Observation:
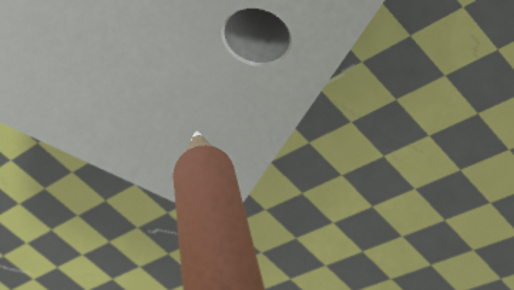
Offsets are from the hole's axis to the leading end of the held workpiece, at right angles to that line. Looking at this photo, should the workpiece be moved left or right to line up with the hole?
It should be moved right.
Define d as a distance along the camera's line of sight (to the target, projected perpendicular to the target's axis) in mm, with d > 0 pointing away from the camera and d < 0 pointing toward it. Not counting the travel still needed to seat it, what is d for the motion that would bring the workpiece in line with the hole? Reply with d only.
-2.0
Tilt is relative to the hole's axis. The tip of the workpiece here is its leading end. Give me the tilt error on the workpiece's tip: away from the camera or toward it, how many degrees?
Away from the camera, 32.0°
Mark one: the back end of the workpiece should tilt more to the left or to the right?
left
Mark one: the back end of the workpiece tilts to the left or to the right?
right
